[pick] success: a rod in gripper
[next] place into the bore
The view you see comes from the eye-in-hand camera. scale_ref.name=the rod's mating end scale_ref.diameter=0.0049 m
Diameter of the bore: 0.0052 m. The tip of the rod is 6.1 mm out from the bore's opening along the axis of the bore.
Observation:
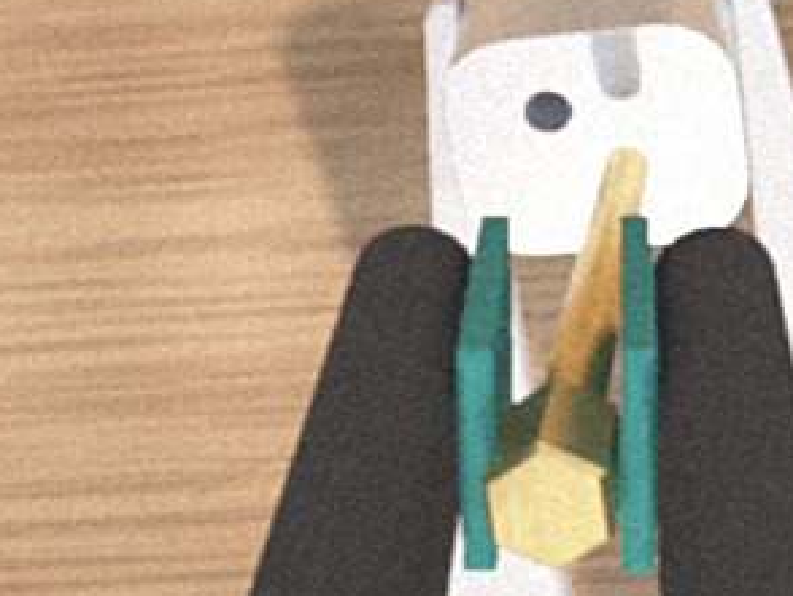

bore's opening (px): x=548, y=112
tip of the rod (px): x=627, y=165
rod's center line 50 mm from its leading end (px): x=563, y=440
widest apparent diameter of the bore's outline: 50 px
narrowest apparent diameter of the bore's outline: 42 px
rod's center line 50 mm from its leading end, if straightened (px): x=615, y=552
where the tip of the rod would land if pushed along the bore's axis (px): x=628, y=133

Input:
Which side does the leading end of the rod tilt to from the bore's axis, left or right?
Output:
right

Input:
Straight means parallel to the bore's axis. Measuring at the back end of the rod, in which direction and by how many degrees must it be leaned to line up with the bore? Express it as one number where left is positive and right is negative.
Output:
-5°

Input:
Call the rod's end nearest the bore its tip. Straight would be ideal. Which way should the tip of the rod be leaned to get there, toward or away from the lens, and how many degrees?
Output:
Toward the lens, 11°

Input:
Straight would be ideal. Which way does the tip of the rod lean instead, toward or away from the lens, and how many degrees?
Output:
Away from the lens, 11°

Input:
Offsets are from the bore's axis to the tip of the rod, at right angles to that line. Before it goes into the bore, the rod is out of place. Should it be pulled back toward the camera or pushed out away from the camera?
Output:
Pulled back

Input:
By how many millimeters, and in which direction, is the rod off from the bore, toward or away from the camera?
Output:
1.8 mm away from the camera
